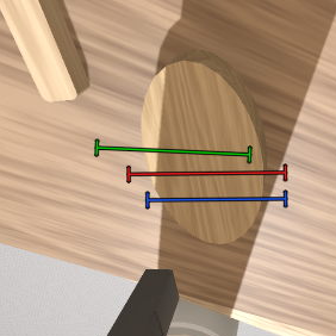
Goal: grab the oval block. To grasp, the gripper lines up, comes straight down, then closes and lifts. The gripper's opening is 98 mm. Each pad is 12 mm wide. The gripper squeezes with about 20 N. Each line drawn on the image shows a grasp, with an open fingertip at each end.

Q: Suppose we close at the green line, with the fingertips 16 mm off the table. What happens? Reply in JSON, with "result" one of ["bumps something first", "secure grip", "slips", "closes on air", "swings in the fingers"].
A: {"result": "bumps something first"}
